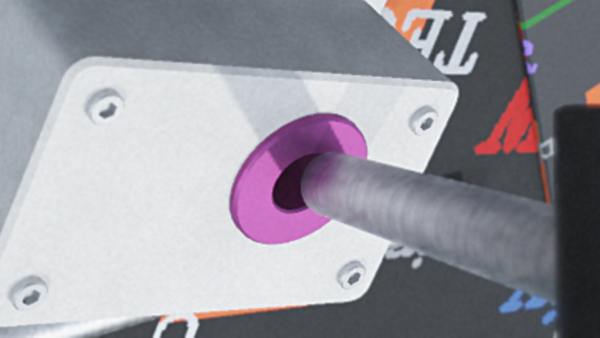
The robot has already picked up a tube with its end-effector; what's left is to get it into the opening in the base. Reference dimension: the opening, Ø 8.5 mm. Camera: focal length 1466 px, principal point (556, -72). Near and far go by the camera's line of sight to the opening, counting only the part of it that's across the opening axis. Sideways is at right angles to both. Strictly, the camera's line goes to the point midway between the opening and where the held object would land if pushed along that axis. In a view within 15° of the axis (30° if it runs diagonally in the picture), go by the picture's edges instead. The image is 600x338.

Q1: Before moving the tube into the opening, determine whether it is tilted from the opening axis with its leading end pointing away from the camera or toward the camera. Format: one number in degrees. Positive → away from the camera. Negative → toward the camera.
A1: 33

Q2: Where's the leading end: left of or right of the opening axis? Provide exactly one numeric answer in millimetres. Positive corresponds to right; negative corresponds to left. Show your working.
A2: Leading end at (332, 184), opening at (303, 183)
Gap along the axis ≈ 2.5 mm
Pushed straight in, it lands at (322, 172)
Its miss has a component of 20.6 px right
Scale that way ≈ 8.1 px/mm
Offset = 20.6 / 8.1 = 2.5 mm
Answer: 2.5
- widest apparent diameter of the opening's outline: 69 px
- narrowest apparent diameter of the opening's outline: 44 px
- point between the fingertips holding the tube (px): (585, 194)
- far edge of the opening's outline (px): (318, 199)
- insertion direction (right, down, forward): [-0.61, -0.46, 0.64]
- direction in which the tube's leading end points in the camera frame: [-0.45, 0.06, 0.89]
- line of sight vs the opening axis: 50 degrees
